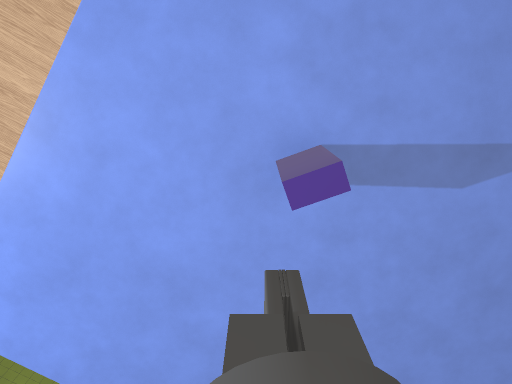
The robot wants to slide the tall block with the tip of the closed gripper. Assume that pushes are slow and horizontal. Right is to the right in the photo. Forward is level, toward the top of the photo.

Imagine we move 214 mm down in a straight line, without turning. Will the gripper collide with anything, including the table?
Yes.
